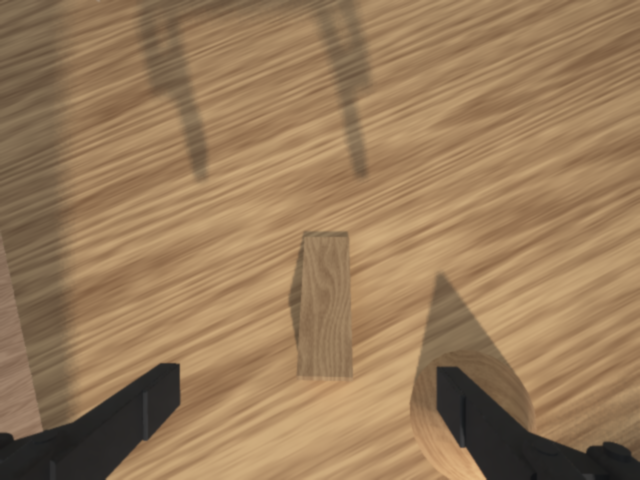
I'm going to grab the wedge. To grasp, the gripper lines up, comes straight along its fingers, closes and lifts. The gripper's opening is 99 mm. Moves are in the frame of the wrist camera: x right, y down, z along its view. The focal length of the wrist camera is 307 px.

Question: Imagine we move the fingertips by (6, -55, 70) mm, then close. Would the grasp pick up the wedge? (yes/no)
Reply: no

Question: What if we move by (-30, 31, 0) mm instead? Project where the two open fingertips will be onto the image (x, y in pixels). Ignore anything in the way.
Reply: (103, 463) and (356, 469)

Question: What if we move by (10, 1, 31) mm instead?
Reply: (230, 356) and (432, 358)
